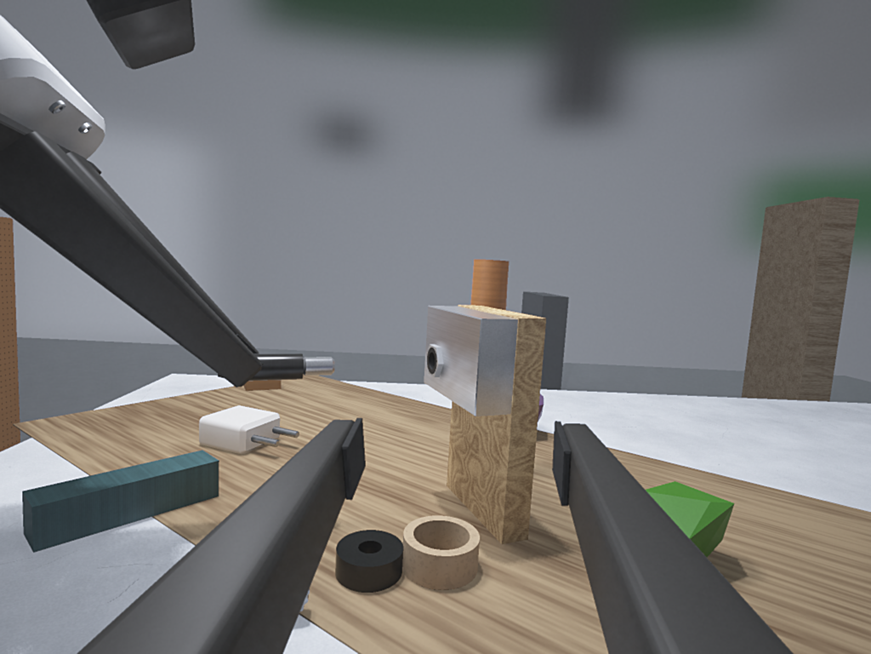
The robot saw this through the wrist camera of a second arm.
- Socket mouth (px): [431, 360]
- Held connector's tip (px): [333, 365]
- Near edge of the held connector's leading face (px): [334, 365]
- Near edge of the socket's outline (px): [435, 360]
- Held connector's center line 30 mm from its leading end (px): [263, 367]
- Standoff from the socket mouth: 47.9 mm
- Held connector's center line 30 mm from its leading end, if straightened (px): [263, 367]
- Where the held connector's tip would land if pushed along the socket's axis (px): [431, 363]
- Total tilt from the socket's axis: 0°
